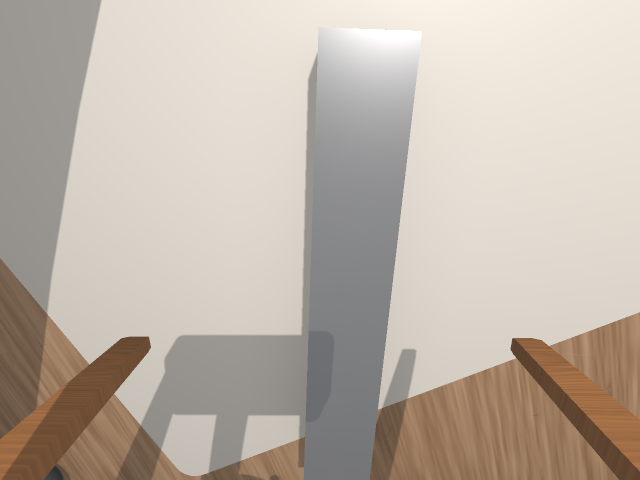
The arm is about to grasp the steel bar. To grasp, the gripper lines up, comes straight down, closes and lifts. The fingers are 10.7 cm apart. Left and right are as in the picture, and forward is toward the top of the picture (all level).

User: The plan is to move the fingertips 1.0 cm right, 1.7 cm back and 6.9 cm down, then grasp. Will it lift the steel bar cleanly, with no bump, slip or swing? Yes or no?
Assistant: Yes

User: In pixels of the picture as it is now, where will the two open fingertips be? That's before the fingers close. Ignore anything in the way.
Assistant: [243, 290] and [452, 290]

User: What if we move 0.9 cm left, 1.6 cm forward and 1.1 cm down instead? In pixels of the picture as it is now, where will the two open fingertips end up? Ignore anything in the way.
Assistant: [132, 278] and [472, 279]

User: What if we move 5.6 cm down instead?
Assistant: [212, 269] and [445, 269]

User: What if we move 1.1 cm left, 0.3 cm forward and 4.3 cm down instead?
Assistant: [176, 275] and [430, 275]
